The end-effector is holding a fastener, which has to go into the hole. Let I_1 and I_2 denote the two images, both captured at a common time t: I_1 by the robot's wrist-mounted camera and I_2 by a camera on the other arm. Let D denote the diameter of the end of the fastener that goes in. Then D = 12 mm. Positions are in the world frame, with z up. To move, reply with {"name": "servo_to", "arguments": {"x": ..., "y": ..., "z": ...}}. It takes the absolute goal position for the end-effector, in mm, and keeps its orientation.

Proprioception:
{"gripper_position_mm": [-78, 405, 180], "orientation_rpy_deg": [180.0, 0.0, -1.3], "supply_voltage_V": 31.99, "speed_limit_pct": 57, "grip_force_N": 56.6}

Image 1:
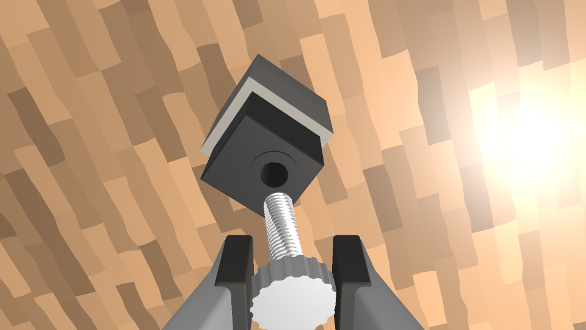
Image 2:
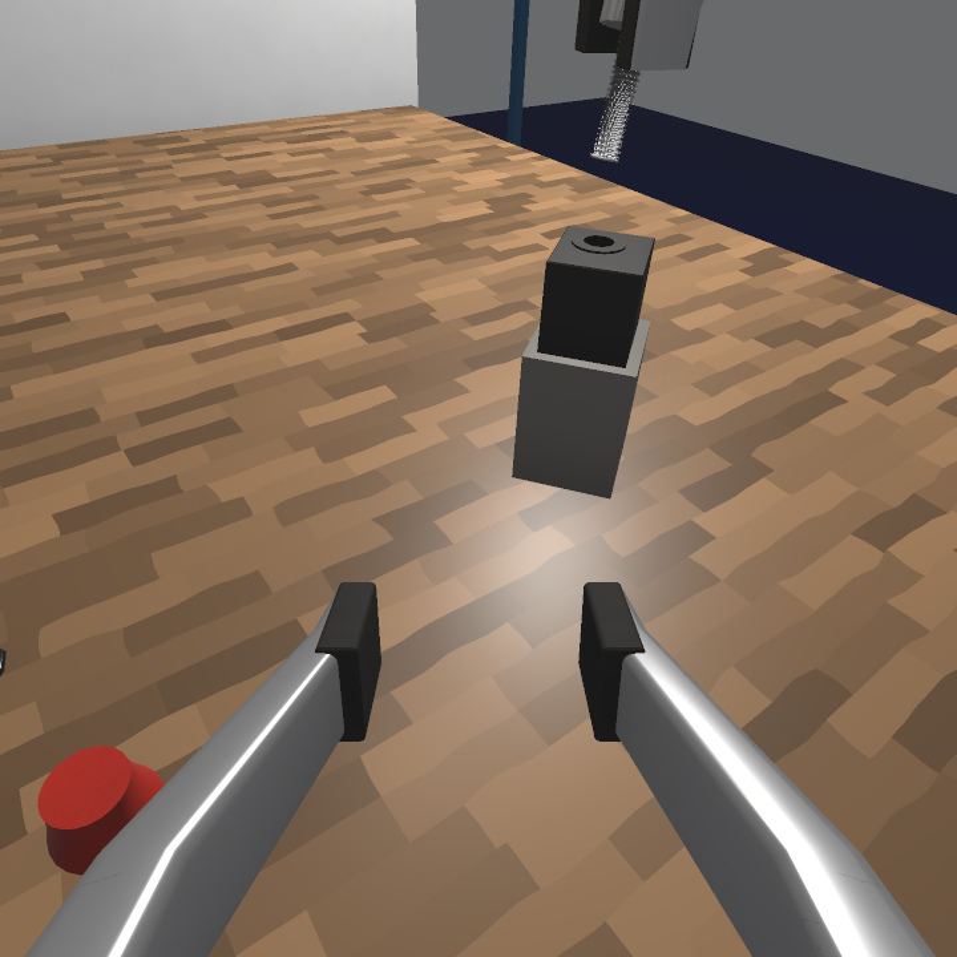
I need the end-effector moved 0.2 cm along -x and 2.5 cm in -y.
{"name": "servo_to", "arguments": {"x": -80, "y": 380, "z": 180}}
